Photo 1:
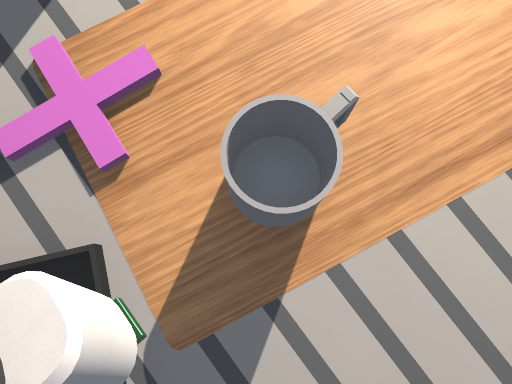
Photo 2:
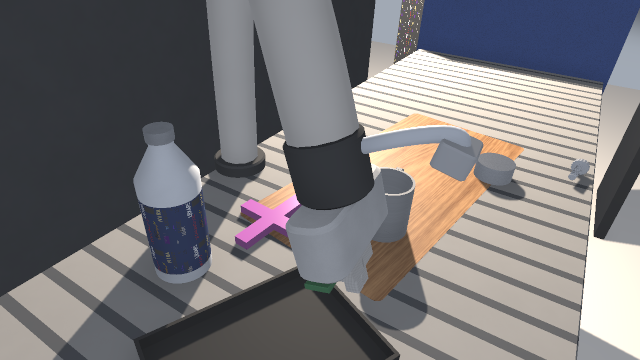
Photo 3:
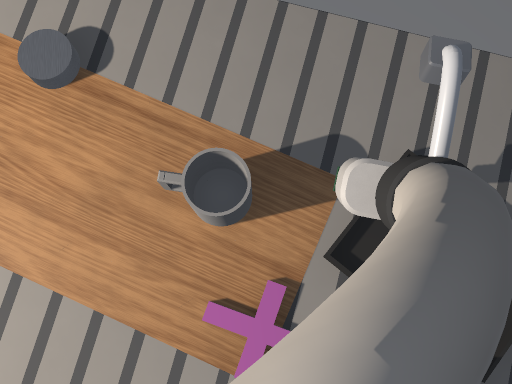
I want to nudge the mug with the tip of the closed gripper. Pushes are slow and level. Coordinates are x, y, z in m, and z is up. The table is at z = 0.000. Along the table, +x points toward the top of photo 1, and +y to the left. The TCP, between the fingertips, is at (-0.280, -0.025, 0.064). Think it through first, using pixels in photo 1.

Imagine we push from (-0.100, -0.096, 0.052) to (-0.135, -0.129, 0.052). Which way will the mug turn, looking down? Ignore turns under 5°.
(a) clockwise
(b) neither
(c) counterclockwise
Center of mass: (284, 163)
Path: (212, 111) to (263, 163)
Looking along the push, its line passes 0.014 m right of the center of mass.
Pushing on the right turns it counterclockwise.
Answer: c
